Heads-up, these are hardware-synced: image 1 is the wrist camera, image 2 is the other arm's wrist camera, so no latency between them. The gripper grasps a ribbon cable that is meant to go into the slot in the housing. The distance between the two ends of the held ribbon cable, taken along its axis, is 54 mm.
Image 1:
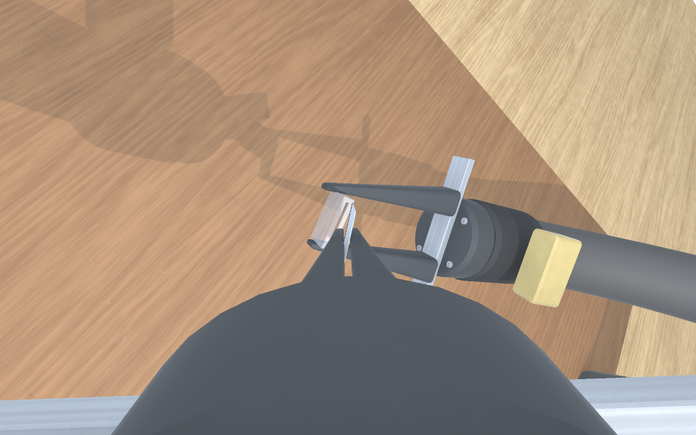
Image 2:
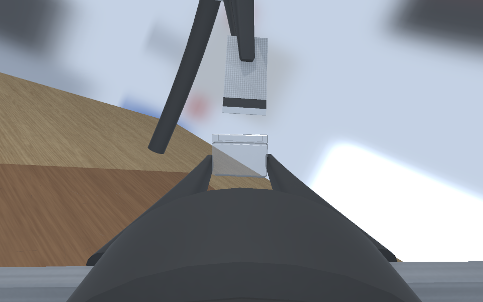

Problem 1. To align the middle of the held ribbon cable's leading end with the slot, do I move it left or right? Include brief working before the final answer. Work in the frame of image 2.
Tip at (244, 114), slot at (240, 134)
Gap along the axis ≈ 12.2 mm
Pushed straight in, it lands at (243, 134)
Its miss has a component of 3.9 px right
Scale that way ≈ 1.65 px/mm
Offset = 3.9 / 1.65 = 2.4 mm
=> left

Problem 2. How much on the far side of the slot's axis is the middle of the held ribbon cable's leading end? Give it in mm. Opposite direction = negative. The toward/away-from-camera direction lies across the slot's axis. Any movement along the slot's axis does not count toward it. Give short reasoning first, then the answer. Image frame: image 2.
Image 2: tip at (244, 114), slot at (240, 134)
Image 1: tip at (347, 226), slot at (338, 224)
Let g be the gap along the axis, d the offset away from image 2's camera, and s the offset to the right in image 2
s ≈ 2.3 mm
In image 2 it looks 12.2 mm out along the axis: 1.0 g + 0.04 d = 12.2
In image 1 it looks 4.5 mm out along the axis: 0.4 g - 0.84 d - 0.37 s = 4.5
Solving: g = 12.2 mm, d = -0.6 mm
=> -0.6

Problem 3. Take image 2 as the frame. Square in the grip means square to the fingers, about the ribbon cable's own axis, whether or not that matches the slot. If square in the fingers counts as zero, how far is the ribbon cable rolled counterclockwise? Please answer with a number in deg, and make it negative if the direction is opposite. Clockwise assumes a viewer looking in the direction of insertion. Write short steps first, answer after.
Across its tip, its midline runs from (223, 112) to (265, 115)
Square in the fingers, that would run from (223, 110) to (263, 117)
So it's rolled about 15° clockwise
=> -15

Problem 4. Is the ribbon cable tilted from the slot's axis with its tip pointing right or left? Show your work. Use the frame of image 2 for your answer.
Tip at (244, 114)
30 mm back along its center line: (246, 69)
If it were straight, that would be at (244, 62)
The difference has a component of 1.6 px right
At about 1.65 px/mm, that's 1.6 / 1.65 = 1.0 mm
Its rear end leans asin(1.0 / 30) = 2° that way, so its tip points left
=> left

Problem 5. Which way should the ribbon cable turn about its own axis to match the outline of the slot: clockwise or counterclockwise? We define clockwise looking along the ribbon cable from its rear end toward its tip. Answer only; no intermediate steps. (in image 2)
clockwise

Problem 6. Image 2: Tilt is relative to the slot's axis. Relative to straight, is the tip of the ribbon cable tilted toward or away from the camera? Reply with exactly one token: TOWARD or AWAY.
TOWARD

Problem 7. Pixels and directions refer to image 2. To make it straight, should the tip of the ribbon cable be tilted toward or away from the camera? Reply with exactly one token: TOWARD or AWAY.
AWAY
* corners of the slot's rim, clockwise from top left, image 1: (346, 202), (348, 203), (329, 246), (327, 245)
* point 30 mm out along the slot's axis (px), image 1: (357, 239)
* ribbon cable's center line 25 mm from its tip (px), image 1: (347, 233)
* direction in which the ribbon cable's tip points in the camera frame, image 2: [-0.05, 0.97, -0.24]
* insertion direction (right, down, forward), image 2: [-0.01, 0.99, 0.12]
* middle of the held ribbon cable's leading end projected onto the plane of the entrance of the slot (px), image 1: (340, 220)

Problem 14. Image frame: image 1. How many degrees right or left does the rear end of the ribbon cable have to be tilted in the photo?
19° right.

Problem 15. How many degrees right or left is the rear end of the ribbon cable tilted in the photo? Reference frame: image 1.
19° left.
